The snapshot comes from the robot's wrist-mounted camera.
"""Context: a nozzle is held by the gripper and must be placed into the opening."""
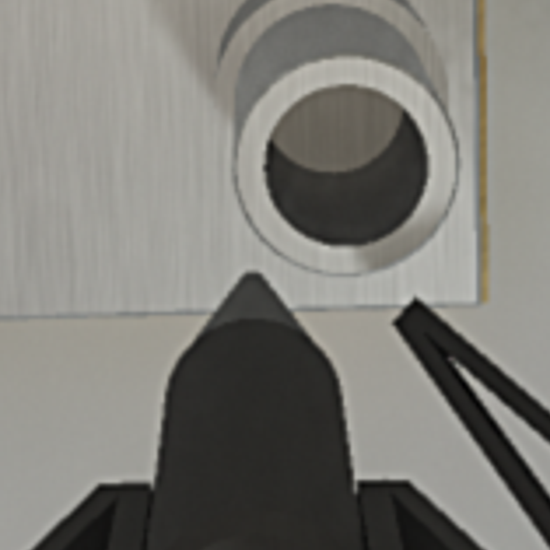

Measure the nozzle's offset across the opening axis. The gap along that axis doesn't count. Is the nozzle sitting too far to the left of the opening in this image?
Yes
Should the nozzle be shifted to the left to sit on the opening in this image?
No
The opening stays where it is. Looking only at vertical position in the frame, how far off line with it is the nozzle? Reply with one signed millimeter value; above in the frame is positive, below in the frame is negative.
-8.7 mm
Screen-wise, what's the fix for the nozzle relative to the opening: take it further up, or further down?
Take it further up on the screen.
